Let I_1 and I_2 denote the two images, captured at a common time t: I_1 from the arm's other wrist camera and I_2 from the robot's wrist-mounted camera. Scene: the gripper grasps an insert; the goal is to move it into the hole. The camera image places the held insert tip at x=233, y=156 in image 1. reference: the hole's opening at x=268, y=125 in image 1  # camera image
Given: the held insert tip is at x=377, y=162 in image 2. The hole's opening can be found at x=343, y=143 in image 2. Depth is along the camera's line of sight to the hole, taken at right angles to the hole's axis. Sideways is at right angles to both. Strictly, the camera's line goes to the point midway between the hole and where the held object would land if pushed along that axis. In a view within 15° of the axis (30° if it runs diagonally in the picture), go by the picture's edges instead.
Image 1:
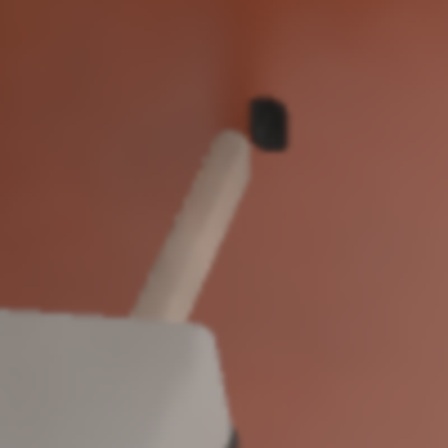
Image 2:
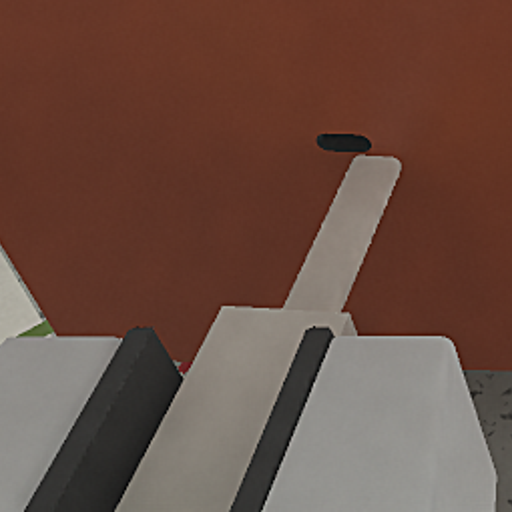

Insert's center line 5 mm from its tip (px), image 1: x=195, y=237
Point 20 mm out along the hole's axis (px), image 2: x=225, y=396
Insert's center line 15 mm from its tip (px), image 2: x=295, y=347
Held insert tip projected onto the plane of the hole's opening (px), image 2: x=378, y=160
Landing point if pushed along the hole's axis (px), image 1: x=234, y=152
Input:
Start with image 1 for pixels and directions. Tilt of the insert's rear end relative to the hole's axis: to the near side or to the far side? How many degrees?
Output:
1 deg to the near side
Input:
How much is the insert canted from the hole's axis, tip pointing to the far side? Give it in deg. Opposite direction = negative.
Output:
+1
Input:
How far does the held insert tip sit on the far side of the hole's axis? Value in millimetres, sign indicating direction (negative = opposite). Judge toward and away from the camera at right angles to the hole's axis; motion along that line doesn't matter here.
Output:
+2.5
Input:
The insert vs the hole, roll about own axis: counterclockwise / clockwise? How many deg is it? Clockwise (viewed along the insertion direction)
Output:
0 deg
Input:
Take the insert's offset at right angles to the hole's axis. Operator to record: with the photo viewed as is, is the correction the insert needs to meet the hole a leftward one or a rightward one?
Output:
Rightward
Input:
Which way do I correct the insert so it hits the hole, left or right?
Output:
right
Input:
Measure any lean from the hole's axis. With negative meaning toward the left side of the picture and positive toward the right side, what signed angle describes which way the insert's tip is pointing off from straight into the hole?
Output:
+3°
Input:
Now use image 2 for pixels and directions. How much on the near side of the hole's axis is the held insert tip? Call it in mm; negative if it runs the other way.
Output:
-0.5
